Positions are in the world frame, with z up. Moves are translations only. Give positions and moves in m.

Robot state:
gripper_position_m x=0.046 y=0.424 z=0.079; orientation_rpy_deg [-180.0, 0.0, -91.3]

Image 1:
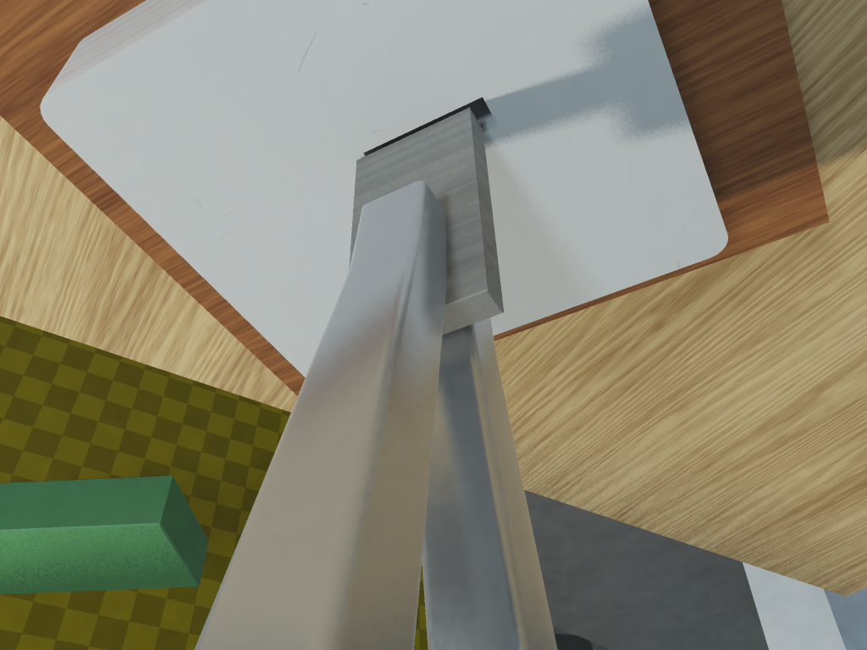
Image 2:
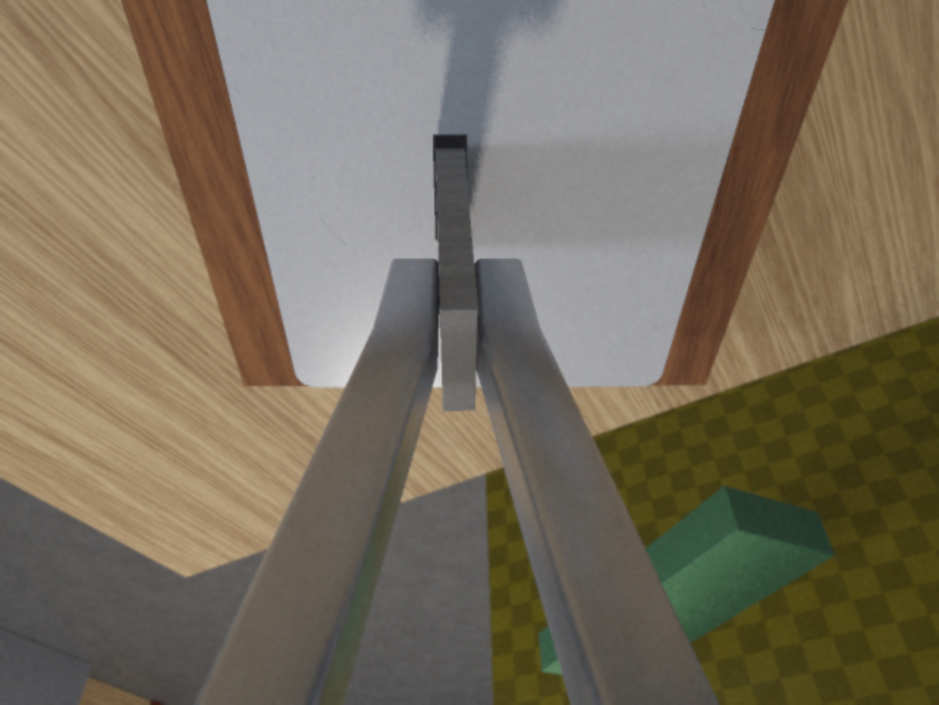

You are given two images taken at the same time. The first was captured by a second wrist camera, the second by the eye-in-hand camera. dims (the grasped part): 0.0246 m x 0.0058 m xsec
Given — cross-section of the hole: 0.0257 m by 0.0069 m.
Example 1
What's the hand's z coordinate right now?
0.079
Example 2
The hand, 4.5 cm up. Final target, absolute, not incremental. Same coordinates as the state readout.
x=0.046 y=0.424 z=0.124
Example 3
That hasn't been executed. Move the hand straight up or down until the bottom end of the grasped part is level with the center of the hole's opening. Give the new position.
x=0.046 y=0.424 z=0.079
